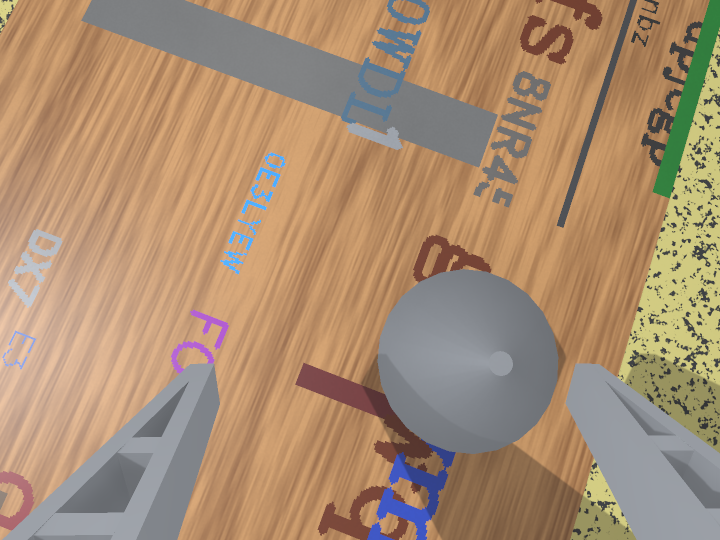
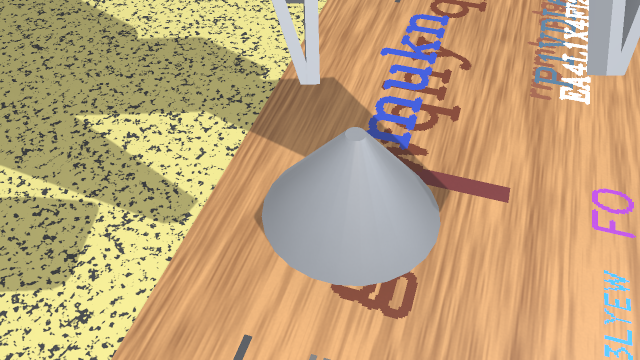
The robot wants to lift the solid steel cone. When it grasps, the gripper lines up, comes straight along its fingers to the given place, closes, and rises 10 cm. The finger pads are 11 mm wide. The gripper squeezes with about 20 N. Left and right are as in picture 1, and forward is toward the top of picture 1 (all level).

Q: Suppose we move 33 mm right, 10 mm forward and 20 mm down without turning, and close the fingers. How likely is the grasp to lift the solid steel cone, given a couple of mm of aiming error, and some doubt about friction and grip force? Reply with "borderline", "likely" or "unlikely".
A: unlikely

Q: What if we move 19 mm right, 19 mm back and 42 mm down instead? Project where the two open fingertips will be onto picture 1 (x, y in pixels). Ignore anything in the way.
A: (318, 438) and (575, 437)

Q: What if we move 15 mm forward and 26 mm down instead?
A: (245, 319) and (524, 319)

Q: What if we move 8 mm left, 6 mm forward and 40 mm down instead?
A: (228, 350) and (483, 350)

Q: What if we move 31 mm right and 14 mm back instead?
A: (364, 453) and (719, 452)

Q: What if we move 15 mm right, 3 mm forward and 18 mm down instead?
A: (298, 367) and (599, 367)

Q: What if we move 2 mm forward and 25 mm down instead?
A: (242, 369) and (528, 369)

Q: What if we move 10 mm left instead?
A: (171, 384) and (525, 383)
